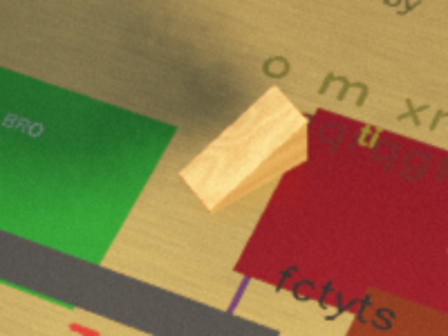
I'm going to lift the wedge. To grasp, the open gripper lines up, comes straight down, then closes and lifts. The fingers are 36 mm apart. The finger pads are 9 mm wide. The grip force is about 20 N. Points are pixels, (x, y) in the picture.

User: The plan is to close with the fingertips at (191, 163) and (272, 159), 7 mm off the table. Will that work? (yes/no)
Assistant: no
